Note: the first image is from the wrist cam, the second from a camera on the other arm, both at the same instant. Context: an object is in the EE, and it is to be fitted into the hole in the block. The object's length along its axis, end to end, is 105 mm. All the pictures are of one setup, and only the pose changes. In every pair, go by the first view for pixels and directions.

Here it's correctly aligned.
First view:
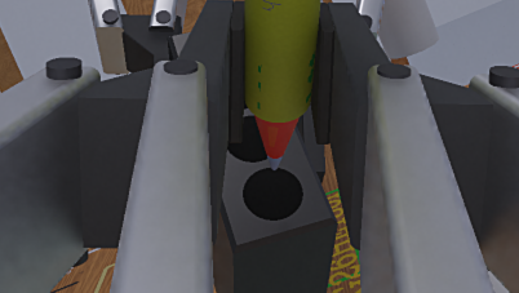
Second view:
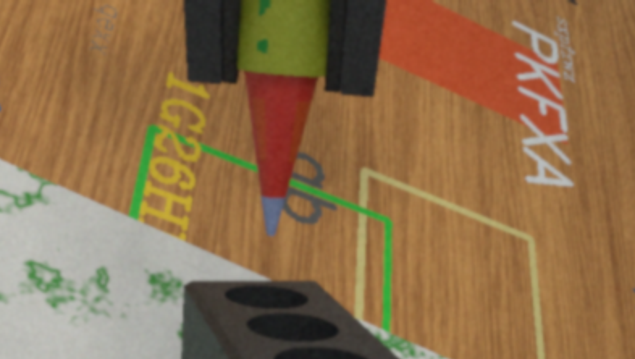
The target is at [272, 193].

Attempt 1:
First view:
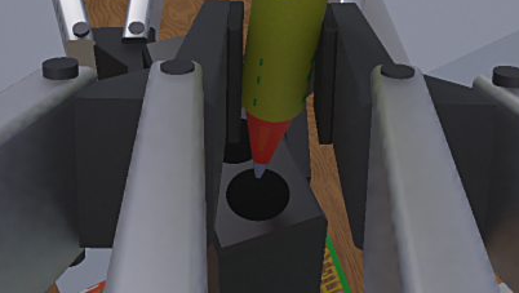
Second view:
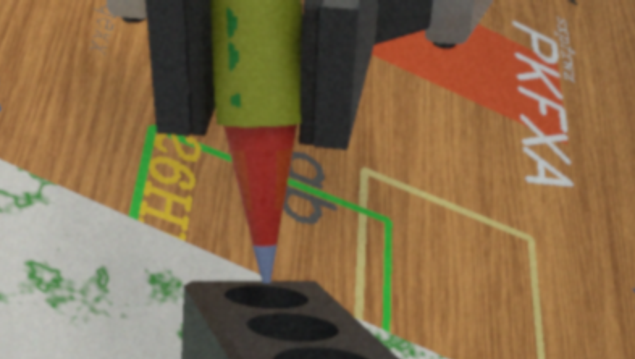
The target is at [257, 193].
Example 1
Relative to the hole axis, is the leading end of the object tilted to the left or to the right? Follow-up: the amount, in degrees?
6 degrees left
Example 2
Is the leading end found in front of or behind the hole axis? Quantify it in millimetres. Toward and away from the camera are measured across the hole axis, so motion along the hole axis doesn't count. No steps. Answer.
2.4 mm behind
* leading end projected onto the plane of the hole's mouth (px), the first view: [258, 184]
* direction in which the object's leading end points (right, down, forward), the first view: [-0.14, 0.78, 0.60]

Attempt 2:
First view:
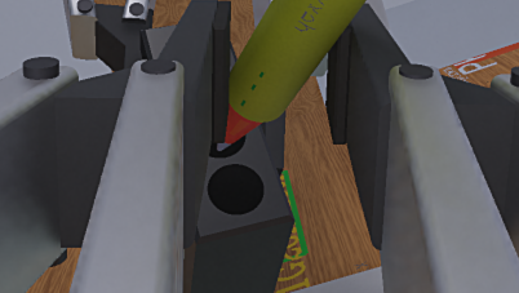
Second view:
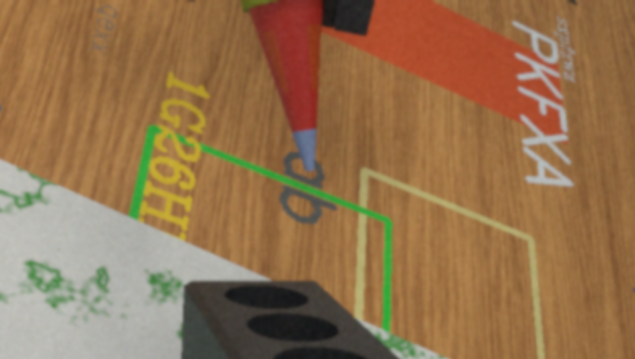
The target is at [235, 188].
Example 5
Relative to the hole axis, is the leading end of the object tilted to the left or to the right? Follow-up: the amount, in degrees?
14 degrees left
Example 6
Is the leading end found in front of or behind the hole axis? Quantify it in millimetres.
2.7 mm in front
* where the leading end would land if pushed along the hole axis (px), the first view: [213, 195]
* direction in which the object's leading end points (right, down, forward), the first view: [-0.37, 0.60, 0.71]

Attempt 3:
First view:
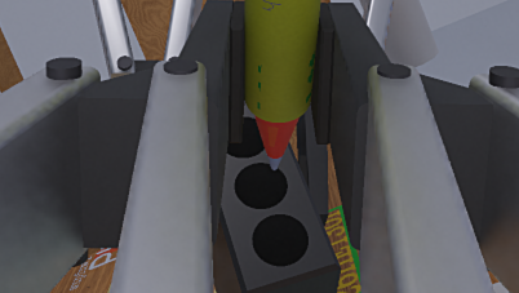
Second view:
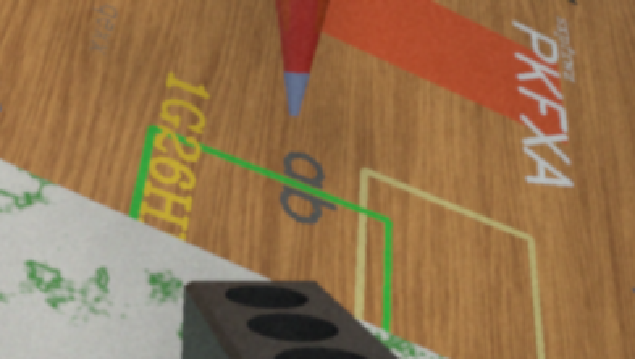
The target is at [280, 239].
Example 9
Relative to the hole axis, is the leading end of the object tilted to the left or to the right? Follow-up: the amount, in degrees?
0 degrees
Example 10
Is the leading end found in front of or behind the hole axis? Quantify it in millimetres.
1.0 mm behind
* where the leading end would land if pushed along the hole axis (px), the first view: [270, 235]
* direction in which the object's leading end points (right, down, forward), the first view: [-0.05, 0.74, 0.67]

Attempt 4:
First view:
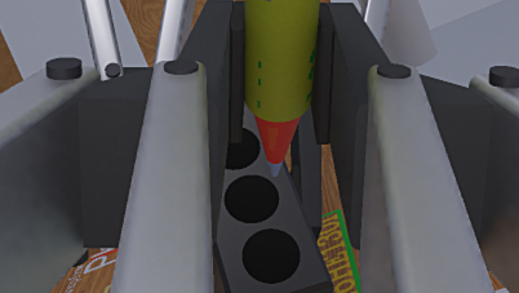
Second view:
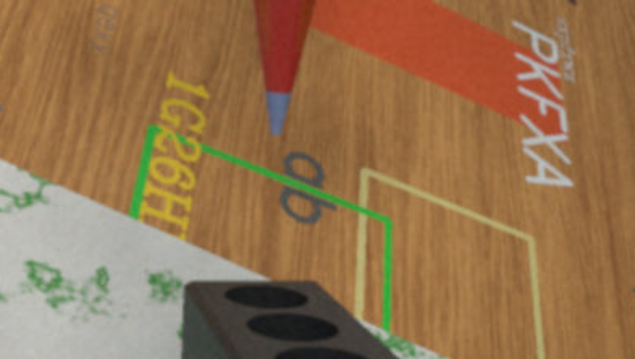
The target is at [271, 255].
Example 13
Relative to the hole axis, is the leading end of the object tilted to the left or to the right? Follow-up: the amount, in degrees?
0 degrees
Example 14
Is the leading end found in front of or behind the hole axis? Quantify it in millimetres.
4.8 mm behind
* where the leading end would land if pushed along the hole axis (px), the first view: [271, 236]
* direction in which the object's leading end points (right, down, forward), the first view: [-0.04, 0.78, 0.62]
